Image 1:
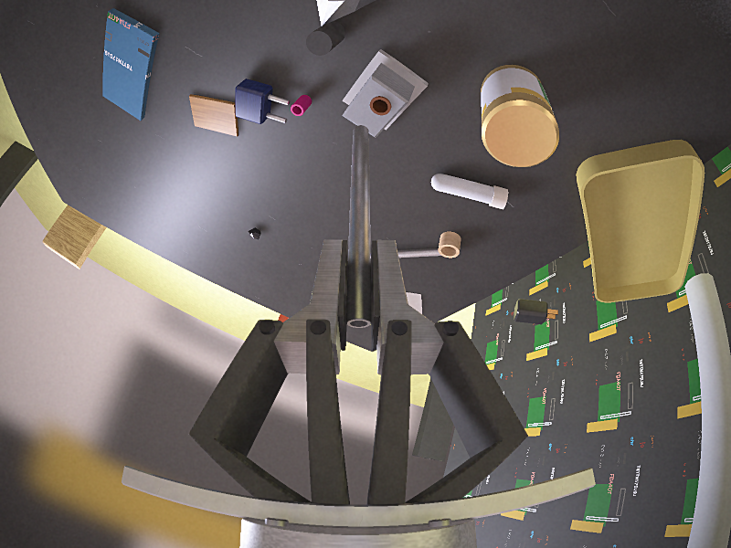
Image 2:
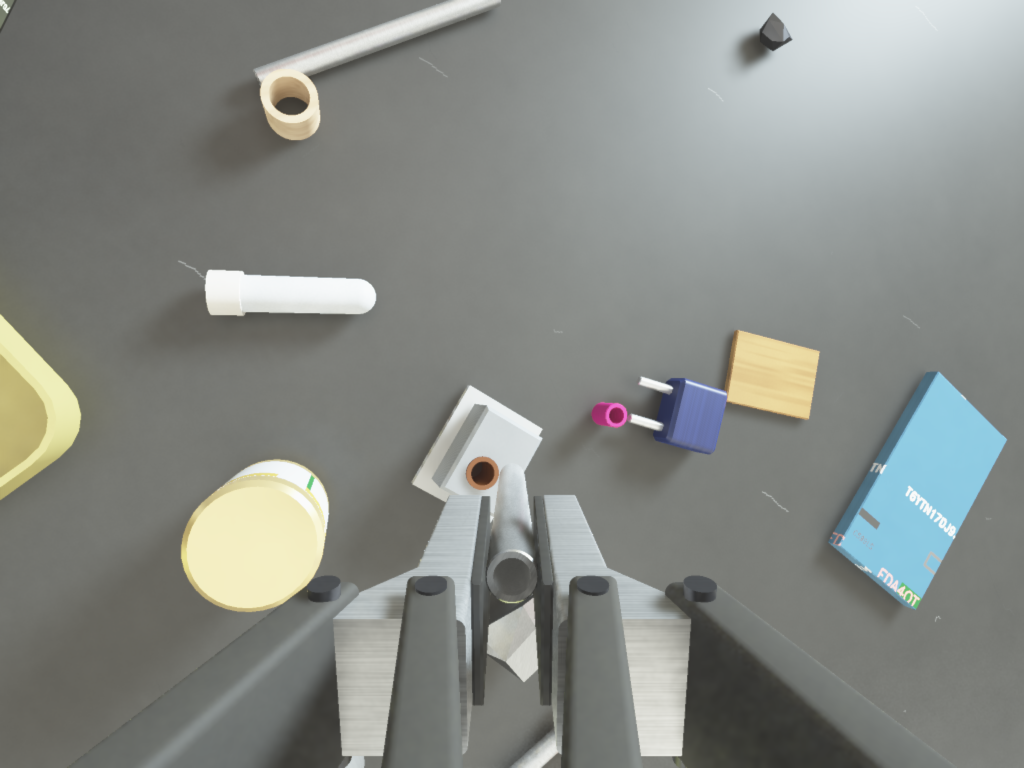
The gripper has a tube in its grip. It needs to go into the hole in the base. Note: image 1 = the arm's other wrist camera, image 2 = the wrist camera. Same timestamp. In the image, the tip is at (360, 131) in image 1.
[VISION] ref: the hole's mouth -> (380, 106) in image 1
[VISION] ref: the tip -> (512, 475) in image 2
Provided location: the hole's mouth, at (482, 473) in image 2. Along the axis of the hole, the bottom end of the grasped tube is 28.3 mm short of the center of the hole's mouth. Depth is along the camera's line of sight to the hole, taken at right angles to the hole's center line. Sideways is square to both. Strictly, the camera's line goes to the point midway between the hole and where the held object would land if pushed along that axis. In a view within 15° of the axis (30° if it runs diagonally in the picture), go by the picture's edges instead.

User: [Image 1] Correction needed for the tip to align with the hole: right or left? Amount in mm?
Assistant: Right, 3.0 mm
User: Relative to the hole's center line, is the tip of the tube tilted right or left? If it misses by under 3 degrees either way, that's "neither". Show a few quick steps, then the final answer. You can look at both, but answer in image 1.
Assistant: Tip at (360, 131)
50 mm back along its center line: (360, 191)
If it were straight, that would be at (331, 187)
The difference has a component of 27.0 px right
At about 2.11 px/mm, that's 27.0 / 2.11 = 12.8 mm
Its tail end leans asin(12.8 / 50) = 15° that way, so its tip points left
Answer: Left
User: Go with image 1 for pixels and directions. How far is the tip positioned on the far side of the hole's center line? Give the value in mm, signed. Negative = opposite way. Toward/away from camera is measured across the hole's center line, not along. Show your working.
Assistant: Image 1: tip at (360, 131), hole at (380, 106)
Image 2: tip at (512, 475), hole at (482, 473)
Let g be the gap along the axis, d the offset away from image 1's camera, and s the offset to the right in image 1
s ≈ -3.0 mm
In image 1 it looks 18.4 mm out along the axis: 0.52 g + 0.85 d + 0.01 s = 18.4
In image 2 it looks -4.9 mm across the axis (down is positive): -0.98 d + 0.21 s = -4.9
Solving: g = 28.3 mm, d = 4.4 mm
Answer: +4.4
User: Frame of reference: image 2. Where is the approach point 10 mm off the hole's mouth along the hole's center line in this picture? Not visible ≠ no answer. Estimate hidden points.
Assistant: (488, 477)
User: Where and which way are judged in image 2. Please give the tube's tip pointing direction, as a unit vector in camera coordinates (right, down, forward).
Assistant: [0.00, 0.01, 1.00]
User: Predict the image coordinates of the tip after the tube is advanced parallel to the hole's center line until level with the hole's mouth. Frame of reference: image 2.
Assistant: (493, 465)
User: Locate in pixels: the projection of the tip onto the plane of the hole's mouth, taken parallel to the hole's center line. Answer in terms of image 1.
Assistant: (373, 109)
